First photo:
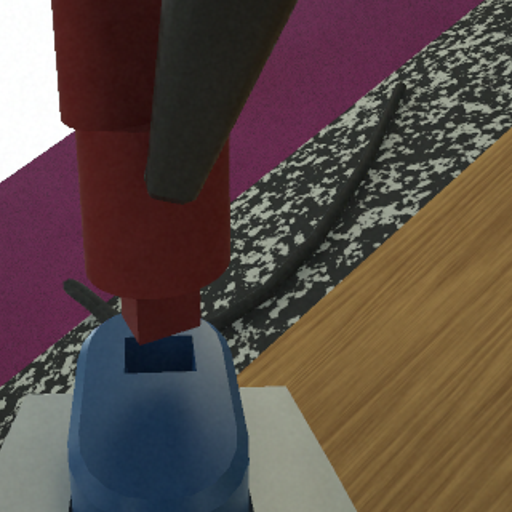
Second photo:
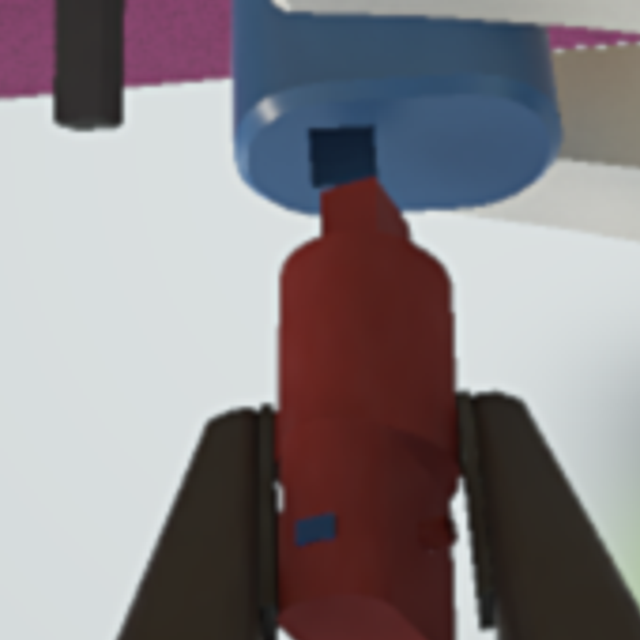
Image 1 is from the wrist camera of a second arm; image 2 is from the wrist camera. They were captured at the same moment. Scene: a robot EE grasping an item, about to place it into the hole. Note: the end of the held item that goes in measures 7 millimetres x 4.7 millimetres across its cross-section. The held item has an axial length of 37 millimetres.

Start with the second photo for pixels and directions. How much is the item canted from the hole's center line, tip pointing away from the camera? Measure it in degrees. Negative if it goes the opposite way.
0
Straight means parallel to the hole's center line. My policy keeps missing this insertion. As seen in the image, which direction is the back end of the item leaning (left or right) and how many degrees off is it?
Left, 2 degrees
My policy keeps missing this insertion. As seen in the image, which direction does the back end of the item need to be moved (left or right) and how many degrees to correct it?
Right, 2 degrees
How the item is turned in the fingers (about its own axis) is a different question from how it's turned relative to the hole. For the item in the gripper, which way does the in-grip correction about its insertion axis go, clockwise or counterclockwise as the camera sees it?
clockwise
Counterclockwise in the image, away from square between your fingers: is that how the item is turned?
Yes
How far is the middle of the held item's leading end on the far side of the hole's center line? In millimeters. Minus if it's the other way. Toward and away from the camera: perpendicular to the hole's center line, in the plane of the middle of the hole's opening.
-0.3
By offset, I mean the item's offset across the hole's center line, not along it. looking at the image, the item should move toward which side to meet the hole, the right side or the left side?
the left side
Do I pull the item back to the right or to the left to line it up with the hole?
left
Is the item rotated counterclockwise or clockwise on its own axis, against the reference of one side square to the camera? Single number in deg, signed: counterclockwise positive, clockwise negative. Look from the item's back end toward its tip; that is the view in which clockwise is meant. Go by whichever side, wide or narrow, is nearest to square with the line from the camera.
23
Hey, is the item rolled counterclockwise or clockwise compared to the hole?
Counterclockwise
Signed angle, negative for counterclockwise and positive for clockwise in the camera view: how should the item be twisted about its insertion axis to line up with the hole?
22°
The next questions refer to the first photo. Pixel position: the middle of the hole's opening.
[159, 353]
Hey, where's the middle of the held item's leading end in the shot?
[161, 322]
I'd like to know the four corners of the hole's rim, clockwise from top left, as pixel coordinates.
[125, 337], [192, 335], [196, 371], [124, 373]
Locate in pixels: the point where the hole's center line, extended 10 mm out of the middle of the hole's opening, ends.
[156, 275]
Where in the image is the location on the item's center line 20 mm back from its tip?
[153, 144]
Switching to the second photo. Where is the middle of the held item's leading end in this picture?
[366, 206]
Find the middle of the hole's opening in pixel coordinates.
[343, 156]
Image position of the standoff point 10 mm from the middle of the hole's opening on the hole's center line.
[348, 259]
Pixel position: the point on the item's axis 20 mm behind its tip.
[368, 430]
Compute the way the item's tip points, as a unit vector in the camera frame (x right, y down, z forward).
[-0.04, -0.79, 0.61]
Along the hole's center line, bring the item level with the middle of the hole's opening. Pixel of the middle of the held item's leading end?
[362, 153]
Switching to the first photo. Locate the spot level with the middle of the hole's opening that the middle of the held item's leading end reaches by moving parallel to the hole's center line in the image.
[162, 364]
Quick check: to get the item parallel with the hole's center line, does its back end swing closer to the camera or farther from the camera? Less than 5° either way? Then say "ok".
ok
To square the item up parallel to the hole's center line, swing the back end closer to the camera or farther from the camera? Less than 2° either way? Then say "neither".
Closer
